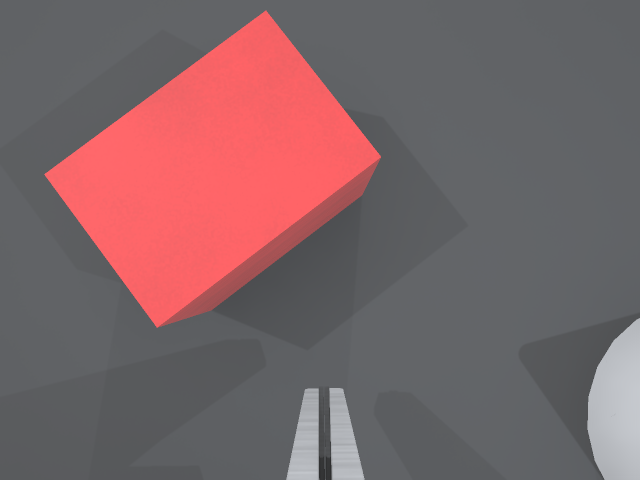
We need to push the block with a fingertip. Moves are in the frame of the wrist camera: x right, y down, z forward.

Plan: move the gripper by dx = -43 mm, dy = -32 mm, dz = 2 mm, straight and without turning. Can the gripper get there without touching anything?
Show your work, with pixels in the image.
Path of the gripper's tip: (324, 398) to (167, 278)
Height above the table: 37 mm to 37 mm
After 37 mm, a finger hits the block at (196, 306).
Answer: No

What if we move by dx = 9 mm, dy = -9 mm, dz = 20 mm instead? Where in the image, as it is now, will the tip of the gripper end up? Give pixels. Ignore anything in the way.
(352, 348)

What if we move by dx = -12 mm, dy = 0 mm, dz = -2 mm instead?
(277, 400)

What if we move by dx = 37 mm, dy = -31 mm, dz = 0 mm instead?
(461, 285)
